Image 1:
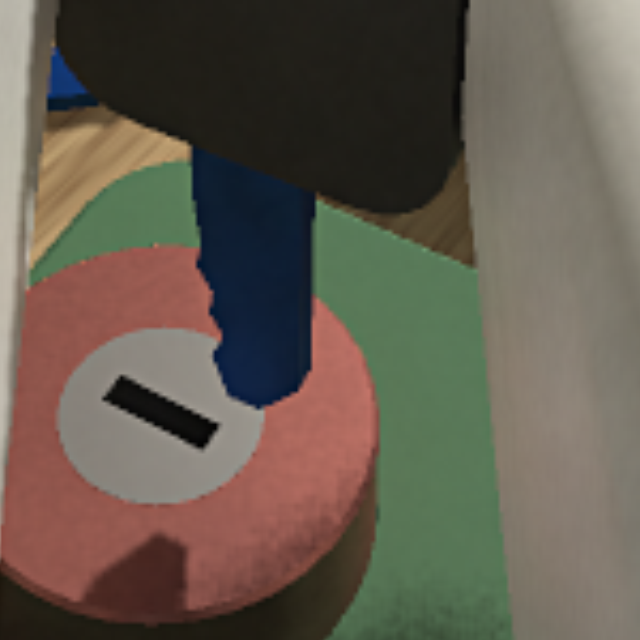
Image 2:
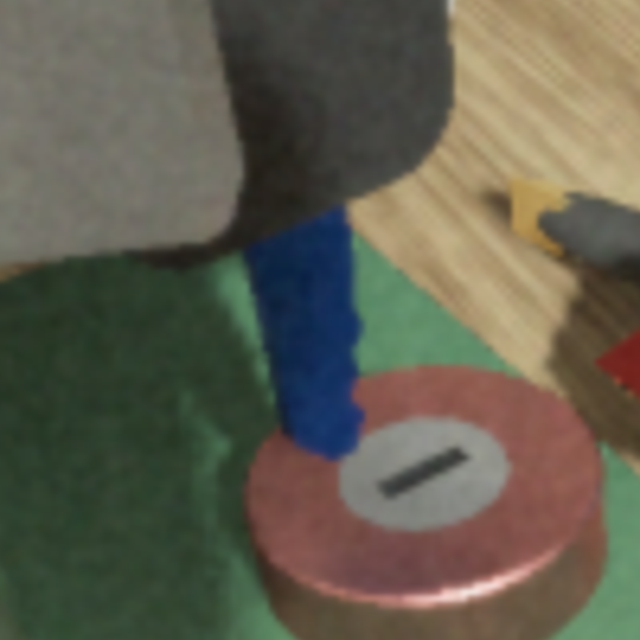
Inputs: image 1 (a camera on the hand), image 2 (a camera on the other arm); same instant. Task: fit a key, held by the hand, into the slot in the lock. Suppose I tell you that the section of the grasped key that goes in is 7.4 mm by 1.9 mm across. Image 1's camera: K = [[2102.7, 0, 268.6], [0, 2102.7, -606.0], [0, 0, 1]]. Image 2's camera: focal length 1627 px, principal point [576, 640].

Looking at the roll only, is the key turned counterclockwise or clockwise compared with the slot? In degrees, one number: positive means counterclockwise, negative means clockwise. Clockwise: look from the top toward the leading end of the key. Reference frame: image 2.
3
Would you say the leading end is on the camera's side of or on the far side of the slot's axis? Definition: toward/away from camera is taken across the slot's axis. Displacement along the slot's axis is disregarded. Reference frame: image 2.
Camera's side
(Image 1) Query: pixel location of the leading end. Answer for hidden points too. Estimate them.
[250, 391]
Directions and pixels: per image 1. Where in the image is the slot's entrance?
[161, 412]
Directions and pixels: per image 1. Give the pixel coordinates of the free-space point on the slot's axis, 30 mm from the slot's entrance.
[154, 52]
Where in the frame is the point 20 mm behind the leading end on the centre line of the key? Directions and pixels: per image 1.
[251, 148]
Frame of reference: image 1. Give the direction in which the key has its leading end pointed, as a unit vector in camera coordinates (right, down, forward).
[-0.01, 0.91, 0.42]
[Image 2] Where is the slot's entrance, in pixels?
[423, 472]
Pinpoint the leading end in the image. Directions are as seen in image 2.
[338, 449]
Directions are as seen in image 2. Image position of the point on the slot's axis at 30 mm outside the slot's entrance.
[370, 121]
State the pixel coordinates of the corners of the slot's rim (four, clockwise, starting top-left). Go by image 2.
[373, 485], [457, 445], [472, 459], [387, 500]
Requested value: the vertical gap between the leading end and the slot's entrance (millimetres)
5.8
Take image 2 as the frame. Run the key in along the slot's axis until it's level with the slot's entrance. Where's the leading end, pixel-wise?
[350, 507]
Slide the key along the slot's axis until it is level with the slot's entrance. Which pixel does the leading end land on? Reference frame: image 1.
[250, 456]
